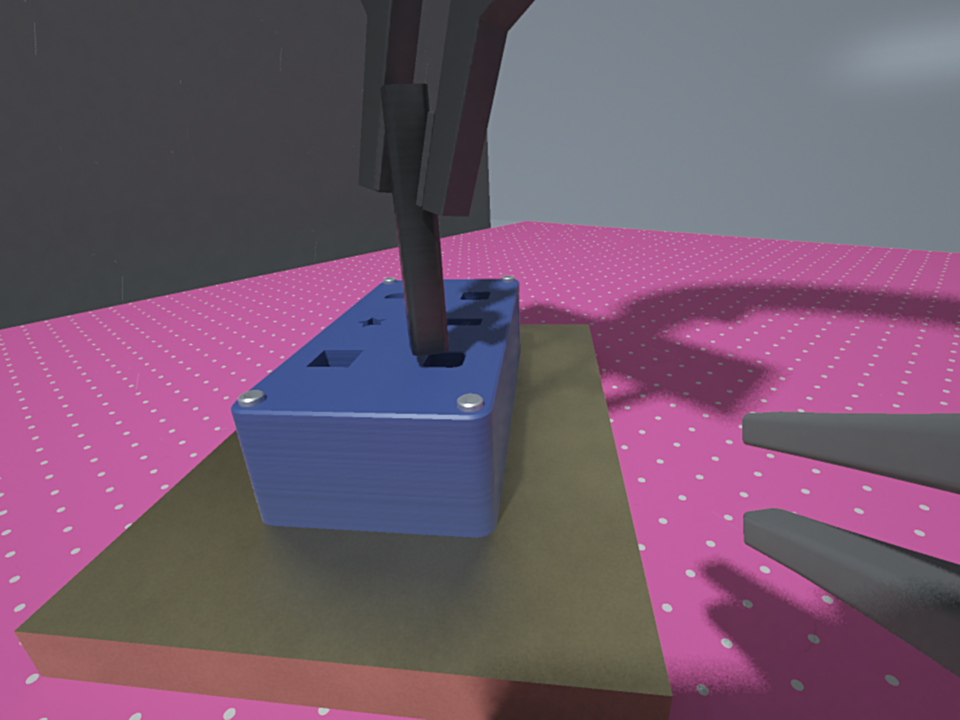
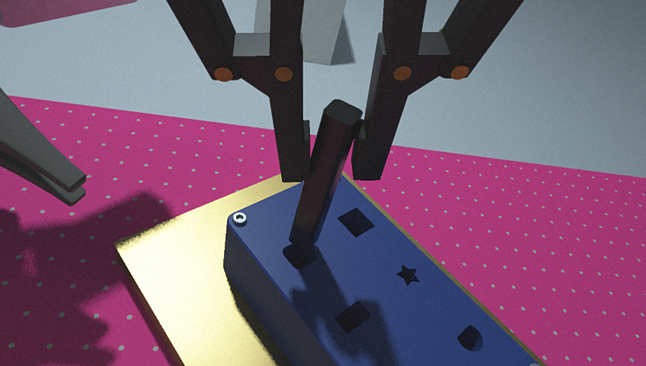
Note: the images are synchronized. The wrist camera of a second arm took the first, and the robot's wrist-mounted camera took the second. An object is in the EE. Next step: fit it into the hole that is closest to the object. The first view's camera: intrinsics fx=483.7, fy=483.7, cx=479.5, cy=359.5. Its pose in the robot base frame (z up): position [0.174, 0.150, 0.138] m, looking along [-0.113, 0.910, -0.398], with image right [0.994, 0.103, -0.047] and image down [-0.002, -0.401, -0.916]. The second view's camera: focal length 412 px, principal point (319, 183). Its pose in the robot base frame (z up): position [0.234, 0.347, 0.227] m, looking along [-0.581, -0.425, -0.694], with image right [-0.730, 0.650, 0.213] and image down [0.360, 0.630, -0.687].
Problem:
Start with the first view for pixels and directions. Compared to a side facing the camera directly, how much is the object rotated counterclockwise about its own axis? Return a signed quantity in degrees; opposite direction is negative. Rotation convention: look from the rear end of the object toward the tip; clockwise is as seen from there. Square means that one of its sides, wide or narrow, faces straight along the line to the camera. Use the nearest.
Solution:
7
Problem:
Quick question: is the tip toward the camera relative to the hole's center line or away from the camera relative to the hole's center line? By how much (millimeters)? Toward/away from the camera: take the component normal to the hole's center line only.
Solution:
2.4 mm toward
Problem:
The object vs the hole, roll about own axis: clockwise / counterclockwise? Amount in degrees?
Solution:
22° counterclockwise
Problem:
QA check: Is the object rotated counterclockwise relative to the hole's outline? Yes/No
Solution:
Yes
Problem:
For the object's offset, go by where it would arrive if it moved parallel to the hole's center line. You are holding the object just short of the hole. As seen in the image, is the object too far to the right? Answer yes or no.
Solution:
No
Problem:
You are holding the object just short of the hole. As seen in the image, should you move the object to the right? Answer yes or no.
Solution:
Yes
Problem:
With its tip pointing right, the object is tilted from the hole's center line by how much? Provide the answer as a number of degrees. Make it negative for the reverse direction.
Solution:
0
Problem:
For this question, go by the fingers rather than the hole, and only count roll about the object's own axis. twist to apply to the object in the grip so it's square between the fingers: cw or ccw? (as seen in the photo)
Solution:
ccw
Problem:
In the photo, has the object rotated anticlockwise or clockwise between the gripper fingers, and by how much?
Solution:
It has rotated 31° clockwise between the fingers.
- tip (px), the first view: (429, 347)
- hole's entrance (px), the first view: (444, 358)
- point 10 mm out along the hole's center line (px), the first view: (442, 328)
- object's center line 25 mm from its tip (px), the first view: (421, 264)
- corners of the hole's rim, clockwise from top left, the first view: (429, 351), (467, 351), (461, 367), (420, 366)
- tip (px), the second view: (303, 238)
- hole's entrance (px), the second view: (299, 254)
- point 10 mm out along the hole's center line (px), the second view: (304, 240)
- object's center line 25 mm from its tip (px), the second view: (315, 200)
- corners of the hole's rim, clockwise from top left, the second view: (280, 250), (302, 238), (319, 258), (297, 271)
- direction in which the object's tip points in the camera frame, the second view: [-0.21, 0.69, 0.69]
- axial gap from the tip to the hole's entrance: 5.1 mm
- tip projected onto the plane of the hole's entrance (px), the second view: (301, 245)
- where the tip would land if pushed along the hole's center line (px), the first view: (430, 363)
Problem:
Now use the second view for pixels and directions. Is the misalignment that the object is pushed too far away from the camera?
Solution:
Yes
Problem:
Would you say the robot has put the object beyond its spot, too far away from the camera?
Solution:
Yes
